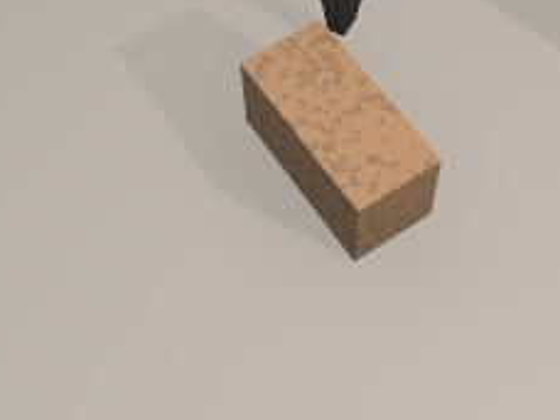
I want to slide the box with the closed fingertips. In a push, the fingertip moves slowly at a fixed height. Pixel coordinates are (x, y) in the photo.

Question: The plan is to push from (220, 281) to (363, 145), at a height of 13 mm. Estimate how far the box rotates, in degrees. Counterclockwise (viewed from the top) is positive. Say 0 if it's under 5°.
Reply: 37
